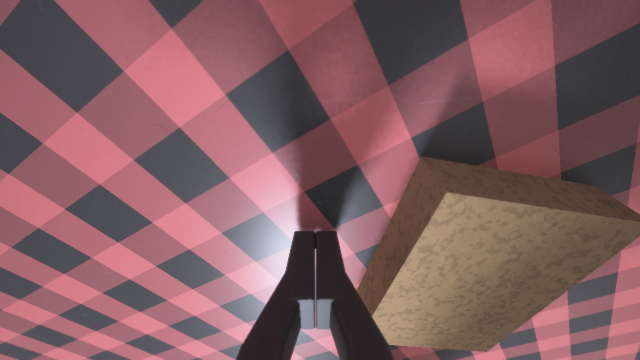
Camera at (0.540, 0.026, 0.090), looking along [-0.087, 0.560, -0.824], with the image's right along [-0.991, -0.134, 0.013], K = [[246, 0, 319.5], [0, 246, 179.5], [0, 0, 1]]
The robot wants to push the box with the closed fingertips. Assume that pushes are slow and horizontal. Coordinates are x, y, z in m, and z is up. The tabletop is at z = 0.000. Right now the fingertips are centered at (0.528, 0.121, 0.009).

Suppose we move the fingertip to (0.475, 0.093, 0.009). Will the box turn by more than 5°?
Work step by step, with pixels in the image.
The push goes from (315, 246) to (441, 214).
In the image, it goes mostly right.
The center of mass is at (460, 273). Projected to the push's height, it's at (457, 268).
The push's line passes above the center of mass.
Pushing right, above the center of mass, turns it clockwise.
Answer: Yes
